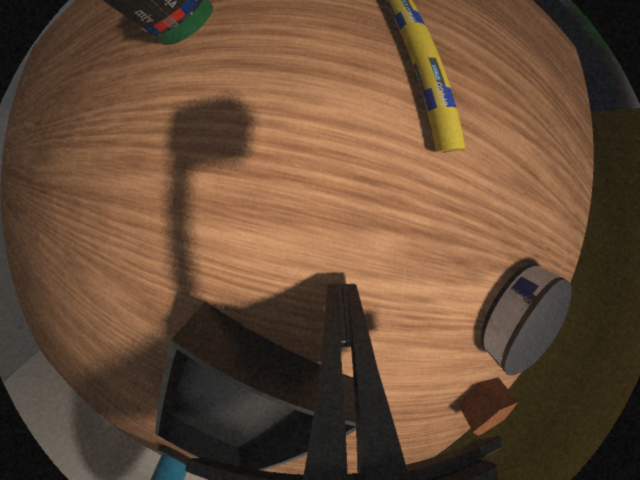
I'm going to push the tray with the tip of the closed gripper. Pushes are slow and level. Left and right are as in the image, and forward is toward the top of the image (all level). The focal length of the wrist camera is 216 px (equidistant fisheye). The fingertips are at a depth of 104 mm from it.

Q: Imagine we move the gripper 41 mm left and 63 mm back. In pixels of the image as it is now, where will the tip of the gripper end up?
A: (271, 371)

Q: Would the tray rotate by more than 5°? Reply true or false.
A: false

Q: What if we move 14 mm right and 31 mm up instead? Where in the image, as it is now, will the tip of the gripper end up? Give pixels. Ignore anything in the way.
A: (387, 322)
